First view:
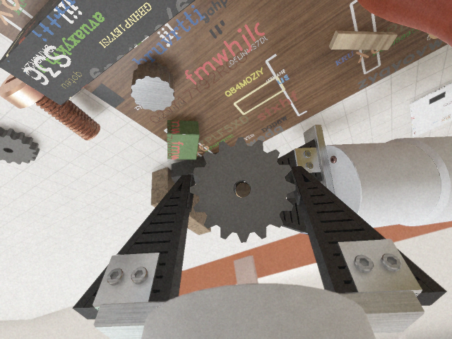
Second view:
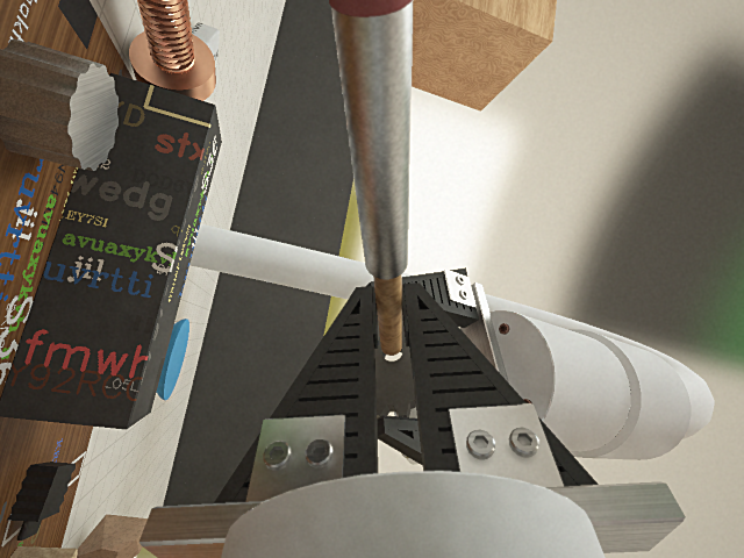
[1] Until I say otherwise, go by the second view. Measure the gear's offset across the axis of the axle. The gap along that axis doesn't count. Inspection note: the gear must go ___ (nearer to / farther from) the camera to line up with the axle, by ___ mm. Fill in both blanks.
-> Nearer to, 0.7 mm
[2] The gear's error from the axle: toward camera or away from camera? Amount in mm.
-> Away from camera, 0.7 mm.
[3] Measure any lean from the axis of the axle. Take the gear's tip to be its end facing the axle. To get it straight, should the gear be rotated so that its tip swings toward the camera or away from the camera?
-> Away from the camera
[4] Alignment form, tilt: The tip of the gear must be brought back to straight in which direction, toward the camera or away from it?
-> The tip must be brought back 2° away from the camera.
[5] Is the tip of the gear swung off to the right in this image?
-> No.
